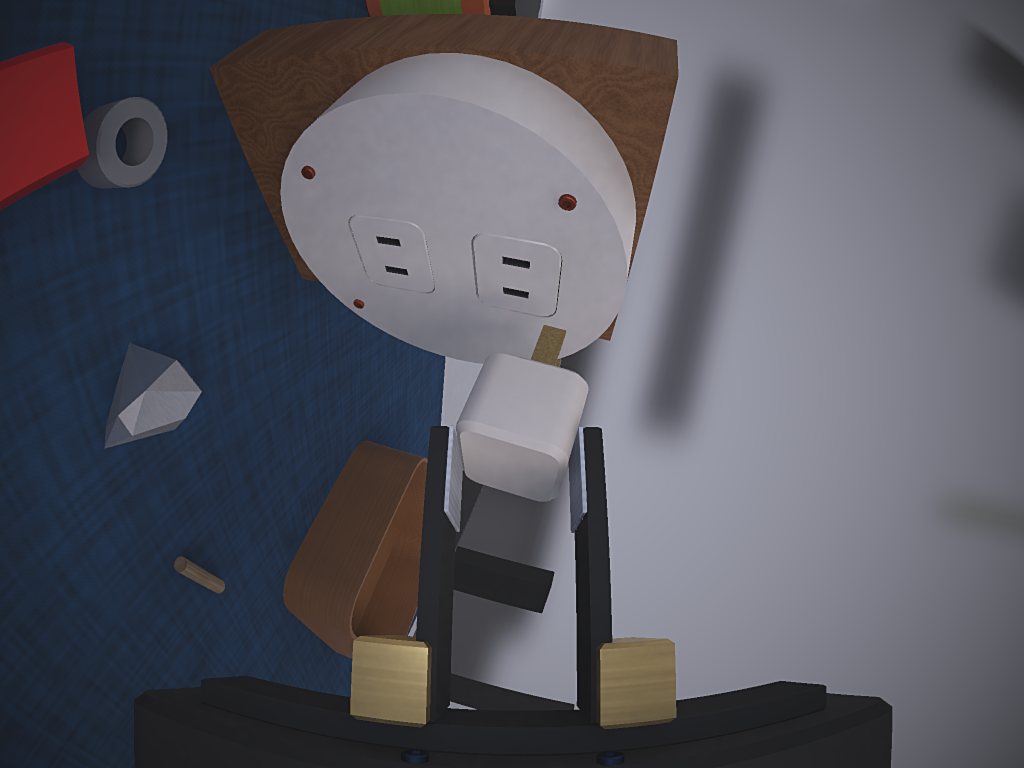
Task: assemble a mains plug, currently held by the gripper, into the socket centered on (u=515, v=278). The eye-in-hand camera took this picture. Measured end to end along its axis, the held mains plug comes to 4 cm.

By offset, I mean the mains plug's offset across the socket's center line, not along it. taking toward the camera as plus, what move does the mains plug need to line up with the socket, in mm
+7.5 mm
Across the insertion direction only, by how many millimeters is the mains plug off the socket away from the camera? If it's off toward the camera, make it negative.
+7.5 mm
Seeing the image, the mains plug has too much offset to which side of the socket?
The right
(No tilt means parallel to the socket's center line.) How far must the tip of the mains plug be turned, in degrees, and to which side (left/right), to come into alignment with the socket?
4 degrees, left
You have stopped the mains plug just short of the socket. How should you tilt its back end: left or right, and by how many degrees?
Right, 4°
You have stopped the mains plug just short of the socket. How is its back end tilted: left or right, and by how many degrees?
Left, 4°
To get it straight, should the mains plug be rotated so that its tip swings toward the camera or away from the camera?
Toward the camera
